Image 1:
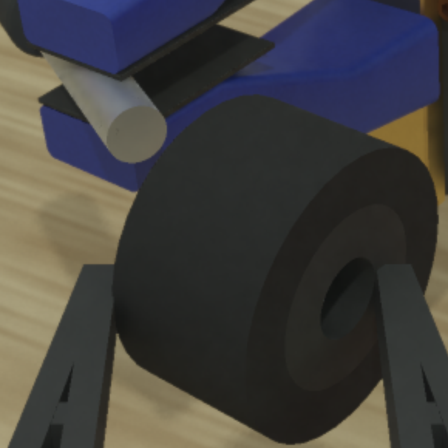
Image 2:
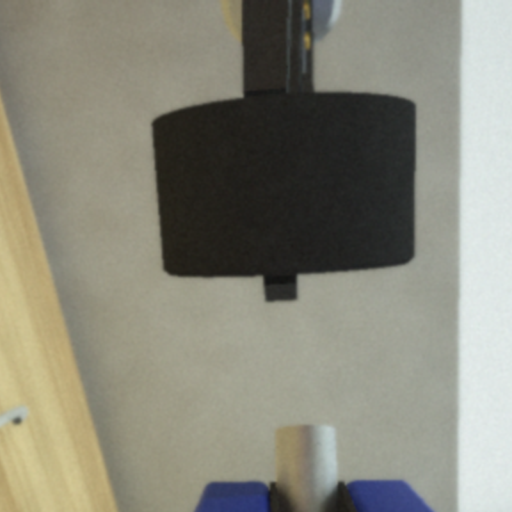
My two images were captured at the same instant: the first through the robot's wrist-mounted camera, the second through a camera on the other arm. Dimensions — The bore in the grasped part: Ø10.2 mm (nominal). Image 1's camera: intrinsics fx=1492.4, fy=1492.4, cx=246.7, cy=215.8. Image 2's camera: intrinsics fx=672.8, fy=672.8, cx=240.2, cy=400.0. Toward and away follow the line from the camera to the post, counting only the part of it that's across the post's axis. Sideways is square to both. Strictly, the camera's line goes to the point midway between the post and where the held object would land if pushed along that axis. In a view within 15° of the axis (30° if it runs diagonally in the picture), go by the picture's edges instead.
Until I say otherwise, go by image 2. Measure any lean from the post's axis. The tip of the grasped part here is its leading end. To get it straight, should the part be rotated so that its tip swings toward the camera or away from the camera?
Toward the camera

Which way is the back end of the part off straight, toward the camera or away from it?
Toward the camera, by 27°.

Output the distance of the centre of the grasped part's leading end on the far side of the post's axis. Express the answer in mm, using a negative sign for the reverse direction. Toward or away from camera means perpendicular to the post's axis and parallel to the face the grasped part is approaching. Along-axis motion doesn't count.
-1.1
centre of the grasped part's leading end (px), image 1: (213, 235)
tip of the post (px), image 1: (137, 134)
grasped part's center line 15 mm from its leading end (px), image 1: (310, 281)
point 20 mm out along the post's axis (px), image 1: (191, 208)
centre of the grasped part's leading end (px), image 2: (287, 267)
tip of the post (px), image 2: (304, 430)
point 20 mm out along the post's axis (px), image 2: (300, 295)
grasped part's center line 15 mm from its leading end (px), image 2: (283, 159)
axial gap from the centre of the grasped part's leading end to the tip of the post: 24.0 mm
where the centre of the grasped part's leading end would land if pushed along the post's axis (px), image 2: (291, 429)
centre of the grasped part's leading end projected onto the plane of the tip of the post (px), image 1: (145, 144)
